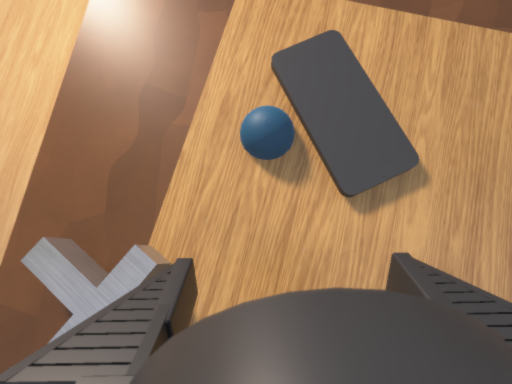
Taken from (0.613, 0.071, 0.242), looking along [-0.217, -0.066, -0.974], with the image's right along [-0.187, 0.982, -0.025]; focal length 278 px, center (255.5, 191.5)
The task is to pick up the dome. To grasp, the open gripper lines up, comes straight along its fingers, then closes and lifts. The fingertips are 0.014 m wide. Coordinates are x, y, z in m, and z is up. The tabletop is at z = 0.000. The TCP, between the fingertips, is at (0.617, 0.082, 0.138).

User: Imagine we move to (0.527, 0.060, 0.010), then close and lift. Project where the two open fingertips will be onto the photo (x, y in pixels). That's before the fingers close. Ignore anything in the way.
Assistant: (229, 156) and (307, 154)

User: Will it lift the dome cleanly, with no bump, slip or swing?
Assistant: No

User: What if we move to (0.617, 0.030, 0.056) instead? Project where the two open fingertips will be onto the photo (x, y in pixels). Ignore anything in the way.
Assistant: (148, 252) and (252, 249)

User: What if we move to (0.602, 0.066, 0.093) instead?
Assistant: (193, 235) and (323, 231)
